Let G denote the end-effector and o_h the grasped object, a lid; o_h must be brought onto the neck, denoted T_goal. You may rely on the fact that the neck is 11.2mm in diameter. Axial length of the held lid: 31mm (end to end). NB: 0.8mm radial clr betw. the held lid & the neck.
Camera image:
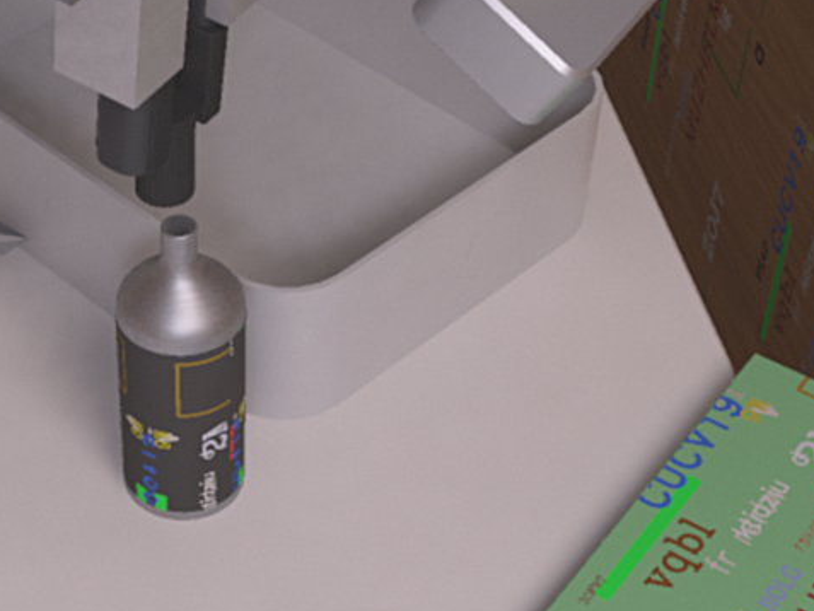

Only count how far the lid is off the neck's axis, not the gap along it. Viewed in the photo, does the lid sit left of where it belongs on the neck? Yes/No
Yes
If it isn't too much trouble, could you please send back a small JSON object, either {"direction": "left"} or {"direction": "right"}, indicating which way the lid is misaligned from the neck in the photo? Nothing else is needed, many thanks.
{"direction": "left"}
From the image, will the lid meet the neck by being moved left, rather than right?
No
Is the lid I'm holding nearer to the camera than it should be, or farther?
It's farther than it should be.
